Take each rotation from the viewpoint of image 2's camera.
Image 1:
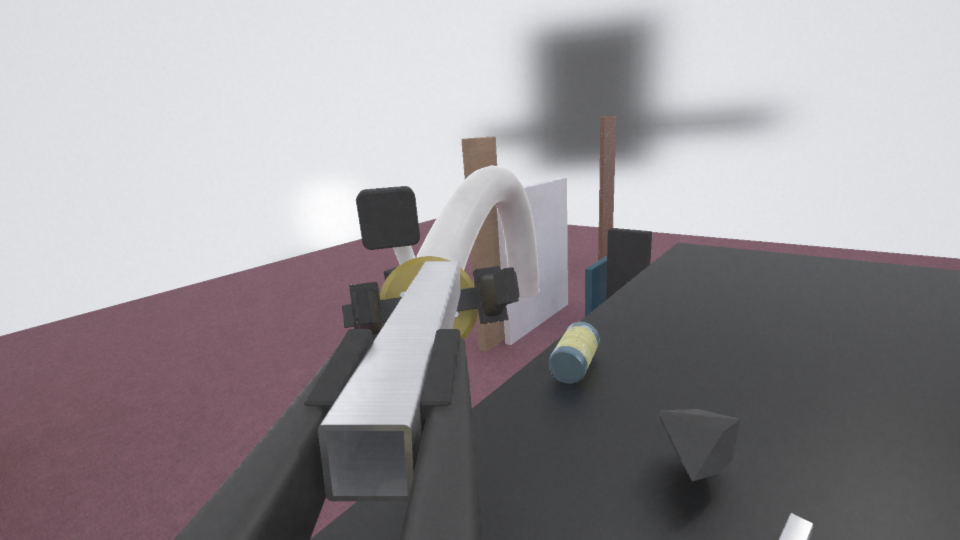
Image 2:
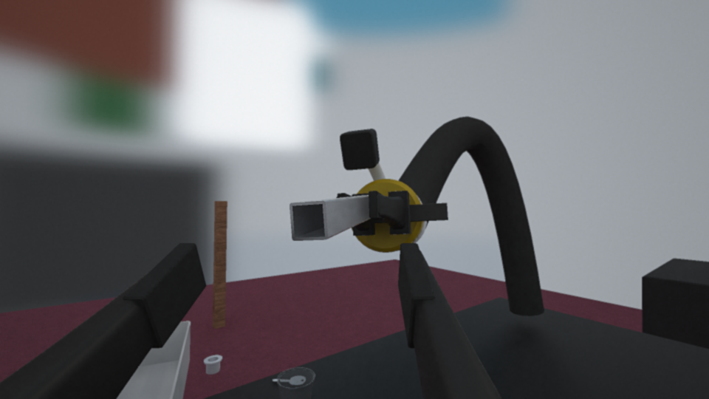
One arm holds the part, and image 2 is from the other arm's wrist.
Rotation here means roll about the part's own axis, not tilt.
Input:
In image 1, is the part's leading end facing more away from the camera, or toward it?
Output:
Away
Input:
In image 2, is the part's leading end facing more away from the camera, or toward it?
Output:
Toward
